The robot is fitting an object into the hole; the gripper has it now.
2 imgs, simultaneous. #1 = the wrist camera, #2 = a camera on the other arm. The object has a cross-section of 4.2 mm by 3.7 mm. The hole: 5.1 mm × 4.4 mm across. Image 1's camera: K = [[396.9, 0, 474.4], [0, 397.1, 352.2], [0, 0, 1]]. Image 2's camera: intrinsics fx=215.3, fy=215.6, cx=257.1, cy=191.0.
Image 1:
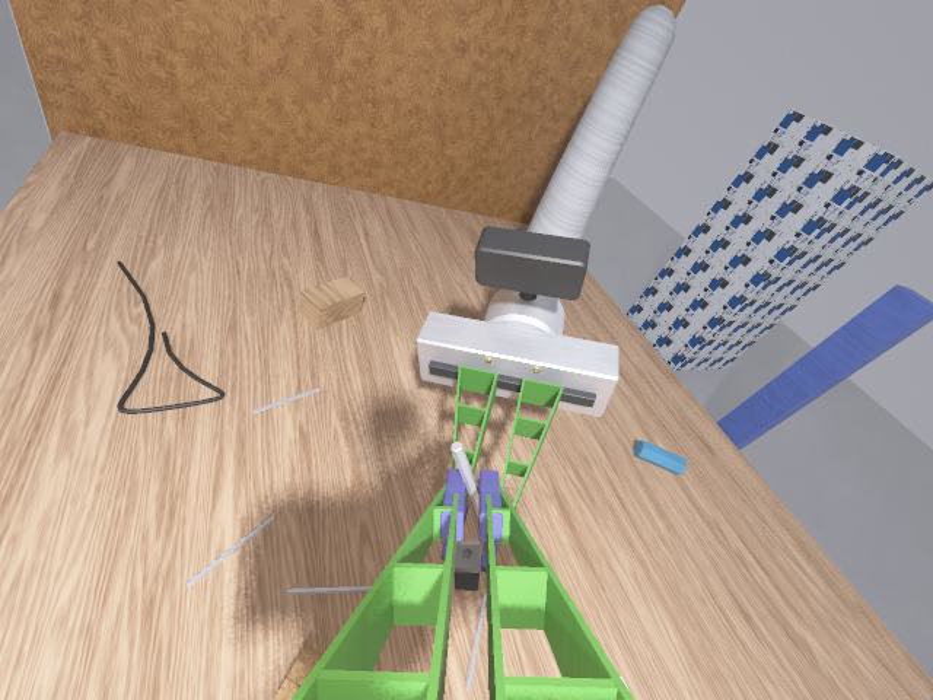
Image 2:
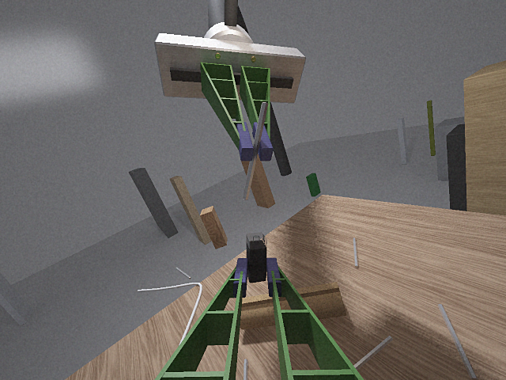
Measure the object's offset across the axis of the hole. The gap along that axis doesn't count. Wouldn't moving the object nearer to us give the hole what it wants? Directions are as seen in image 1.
Yes
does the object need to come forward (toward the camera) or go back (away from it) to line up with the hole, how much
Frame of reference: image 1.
forward, 1.5 mm
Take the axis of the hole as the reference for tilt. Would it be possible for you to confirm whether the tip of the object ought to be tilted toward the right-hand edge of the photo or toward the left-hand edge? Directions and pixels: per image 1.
It ought to be tilted toward the left-hand edge.
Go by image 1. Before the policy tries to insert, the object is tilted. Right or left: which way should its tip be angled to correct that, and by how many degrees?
Left, 12 degrees
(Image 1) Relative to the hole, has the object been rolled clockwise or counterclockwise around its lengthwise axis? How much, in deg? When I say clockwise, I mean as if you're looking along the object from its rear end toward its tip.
Can't tell exactly from this view: probably between 11° clockwise and 29° counterclockwise. I'd look again from closer, or from another side.
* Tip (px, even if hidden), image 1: (487,526)
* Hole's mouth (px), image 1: (467,553)
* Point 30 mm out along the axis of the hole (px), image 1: (467,526)
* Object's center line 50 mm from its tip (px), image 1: (463,465)
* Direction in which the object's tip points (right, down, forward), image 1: [0.19, 0.72, 0.67]
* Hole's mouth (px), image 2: (256,236)
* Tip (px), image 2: (244,199)
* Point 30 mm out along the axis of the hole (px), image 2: (256,195)
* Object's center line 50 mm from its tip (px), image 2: (260,123)
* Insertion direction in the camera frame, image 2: [-0.01, 0.97, 0.23]
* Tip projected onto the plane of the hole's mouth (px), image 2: (245,238)
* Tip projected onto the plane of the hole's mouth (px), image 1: (484,551)
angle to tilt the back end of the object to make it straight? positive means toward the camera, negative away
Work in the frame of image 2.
+2°
